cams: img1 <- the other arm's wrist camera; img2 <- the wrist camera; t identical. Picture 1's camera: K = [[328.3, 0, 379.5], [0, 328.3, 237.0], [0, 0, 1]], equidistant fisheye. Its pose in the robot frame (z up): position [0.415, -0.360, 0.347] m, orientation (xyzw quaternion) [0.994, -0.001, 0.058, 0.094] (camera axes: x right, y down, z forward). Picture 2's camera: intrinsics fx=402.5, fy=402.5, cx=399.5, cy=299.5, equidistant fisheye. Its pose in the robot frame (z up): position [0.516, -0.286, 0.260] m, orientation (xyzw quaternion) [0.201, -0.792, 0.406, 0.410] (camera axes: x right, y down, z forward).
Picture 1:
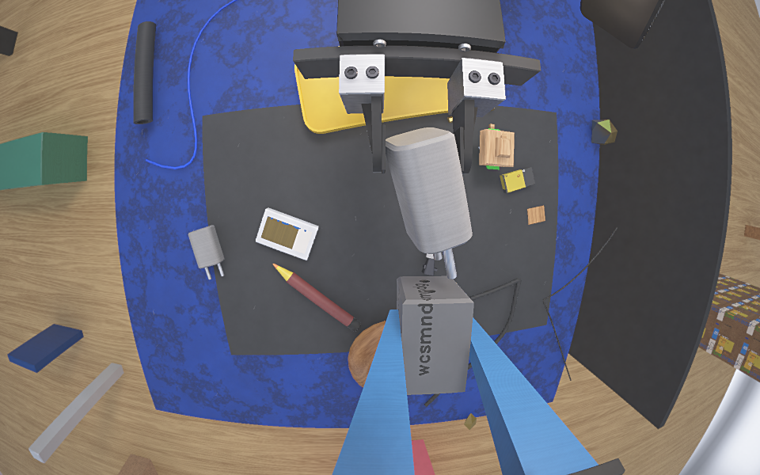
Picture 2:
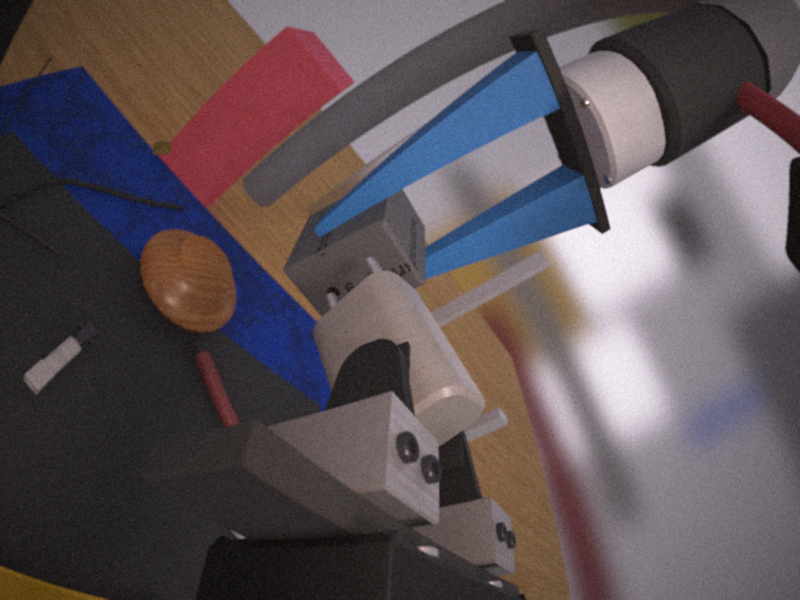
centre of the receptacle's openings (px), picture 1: [427, 285]
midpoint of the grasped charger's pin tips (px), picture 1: [444, 267]
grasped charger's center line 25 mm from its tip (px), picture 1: [435, 220]
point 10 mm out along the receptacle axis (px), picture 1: [427, 266]
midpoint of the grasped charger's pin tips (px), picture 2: [349, 279]
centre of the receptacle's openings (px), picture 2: [353, 283]
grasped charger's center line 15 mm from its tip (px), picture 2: [362, 307]
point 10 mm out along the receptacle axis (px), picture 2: [349, 299]
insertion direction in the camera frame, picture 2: [0.04, -0.62, 0.78]
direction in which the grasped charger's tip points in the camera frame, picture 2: [-0.37, -0.64, 0.68]
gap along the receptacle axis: 10.3 mm
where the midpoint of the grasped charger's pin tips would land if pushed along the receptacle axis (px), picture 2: [353, 263]
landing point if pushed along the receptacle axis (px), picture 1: [444, 288]
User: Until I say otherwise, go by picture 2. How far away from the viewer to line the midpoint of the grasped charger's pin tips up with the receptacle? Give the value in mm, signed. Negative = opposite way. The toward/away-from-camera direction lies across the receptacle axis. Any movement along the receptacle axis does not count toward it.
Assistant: +9.1
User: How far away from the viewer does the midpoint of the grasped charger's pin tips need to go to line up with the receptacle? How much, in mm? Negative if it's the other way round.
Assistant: +9.1
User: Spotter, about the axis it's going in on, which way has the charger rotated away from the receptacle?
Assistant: Counterclockwise
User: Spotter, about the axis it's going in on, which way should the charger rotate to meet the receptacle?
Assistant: Clockwise
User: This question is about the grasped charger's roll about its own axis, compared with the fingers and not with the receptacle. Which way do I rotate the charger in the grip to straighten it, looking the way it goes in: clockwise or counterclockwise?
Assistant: clockwise
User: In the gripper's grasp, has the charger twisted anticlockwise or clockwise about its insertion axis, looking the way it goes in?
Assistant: Anticlockwise
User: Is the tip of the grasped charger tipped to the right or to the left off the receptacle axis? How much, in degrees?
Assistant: left, 24 degrees
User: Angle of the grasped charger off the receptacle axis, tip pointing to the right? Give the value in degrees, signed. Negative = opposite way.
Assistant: -24
